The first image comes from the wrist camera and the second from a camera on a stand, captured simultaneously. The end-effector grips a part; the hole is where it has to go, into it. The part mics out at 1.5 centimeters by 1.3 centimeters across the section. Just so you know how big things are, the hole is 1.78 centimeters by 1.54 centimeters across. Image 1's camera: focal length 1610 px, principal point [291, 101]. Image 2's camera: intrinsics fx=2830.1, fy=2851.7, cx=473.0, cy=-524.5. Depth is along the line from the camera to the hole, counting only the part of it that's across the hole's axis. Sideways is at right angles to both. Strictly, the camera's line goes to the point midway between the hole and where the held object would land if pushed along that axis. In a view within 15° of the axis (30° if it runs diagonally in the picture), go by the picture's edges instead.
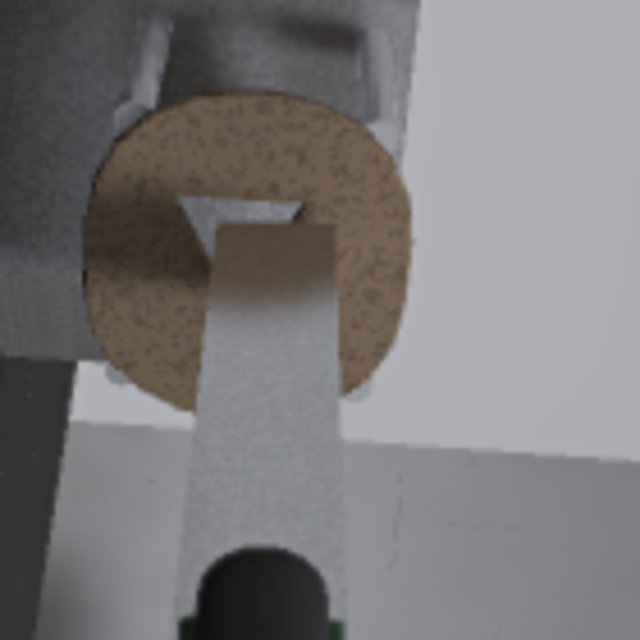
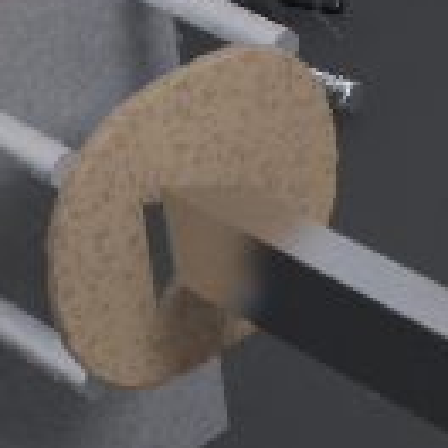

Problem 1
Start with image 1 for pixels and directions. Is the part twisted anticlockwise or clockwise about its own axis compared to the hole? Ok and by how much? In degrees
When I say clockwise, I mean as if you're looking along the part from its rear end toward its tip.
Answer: 3 degrees anticlockwise

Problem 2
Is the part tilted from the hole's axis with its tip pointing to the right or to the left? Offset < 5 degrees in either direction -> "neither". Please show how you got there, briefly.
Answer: Tip at [275, 250]
50 mm back along its center line: [265, 492]
If it were straight, that would be at [264, 488]
The difference has a component of 2.0 px to the right
At about 9.98 px/mm, that's 2.0 / 9.98 = 0.2 mm
Its rear end leans asin(0.2 / 50) = 0° that way
Answer: neither

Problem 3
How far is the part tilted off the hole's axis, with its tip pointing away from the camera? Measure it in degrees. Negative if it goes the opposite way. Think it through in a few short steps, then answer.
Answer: If it were straight, the part would be seen about 28° from end-on
It's seen about 29° from end-on
Its rear end leans 29 - 28 = 1° further from the camera, so its tip points nearer to the camera
Answer: -1

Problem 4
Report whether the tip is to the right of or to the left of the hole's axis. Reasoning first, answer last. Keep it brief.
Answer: Tip at [275, 250], hole at [236, 234]
Gap along the axis ≈ 3.0 mm
Pushed straight in, it lands at [276, 239]
Its miss has a component of 39.9 px to the right
Scale that way ≈ 7.67 px/mm
Offset = 39.9 / 7.67 = 5.2 mm
Answer: Right
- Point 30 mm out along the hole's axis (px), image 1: [224, 359]
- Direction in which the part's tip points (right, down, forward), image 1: [0.01, -0.40, 0.92]
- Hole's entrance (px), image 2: [179, 243]
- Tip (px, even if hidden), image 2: [190, 216]
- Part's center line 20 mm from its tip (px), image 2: [291, 270]
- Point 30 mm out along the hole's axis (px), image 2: [330, 327]
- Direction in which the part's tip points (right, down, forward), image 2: [-0.71, -0.16, 0.68]
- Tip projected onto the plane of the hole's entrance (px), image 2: [176, 208]
